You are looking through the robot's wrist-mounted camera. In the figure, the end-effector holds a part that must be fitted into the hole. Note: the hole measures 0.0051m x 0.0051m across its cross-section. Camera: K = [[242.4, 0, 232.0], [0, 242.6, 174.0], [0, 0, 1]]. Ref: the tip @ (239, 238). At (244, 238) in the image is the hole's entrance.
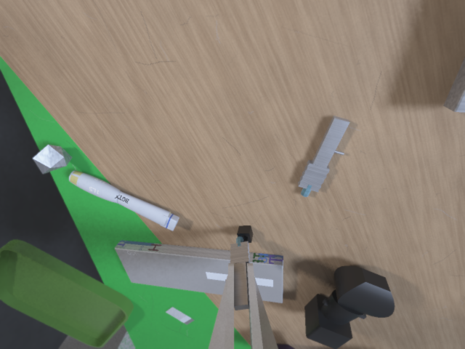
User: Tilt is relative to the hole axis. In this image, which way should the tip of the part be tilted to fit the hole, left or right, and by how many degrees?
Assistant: Right, 11 degrees

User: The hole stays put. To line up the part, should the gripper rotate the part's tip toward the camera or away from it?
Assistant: Rotate the tip 4° toward the camera.

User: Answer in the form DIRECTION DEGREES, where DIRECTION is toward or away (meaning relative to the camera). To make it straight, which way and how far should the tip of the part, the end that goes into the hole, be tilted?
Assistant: toward 4

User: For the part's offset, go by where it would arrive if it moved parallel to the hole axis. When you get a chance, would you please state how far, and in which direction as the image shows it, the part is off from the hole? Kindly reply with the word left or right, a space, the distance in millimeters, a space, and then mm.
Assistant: left 3.1 mm

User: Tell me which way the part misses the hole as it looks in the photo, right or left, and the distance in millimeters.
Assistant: Left, 3.1 millimeters

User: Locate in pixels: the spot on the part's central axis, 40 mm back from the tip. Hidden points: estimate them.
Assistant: (241, 292)

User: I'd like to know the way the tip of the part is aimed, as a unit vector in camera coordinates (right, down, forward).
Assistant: [0.00, -0.50, 0.87]

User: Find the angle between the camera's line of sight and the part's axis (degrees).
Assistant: 45°

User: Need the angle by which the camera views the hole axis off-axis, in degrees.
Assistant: 47°

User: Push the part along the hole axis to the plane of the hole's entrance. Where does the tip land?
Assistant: (239, 238)

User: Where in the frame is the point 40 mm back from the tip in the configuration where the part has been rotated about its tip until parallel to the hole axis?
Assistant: (226, 292)

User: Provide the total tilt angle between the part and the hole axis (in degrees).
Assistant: 12°
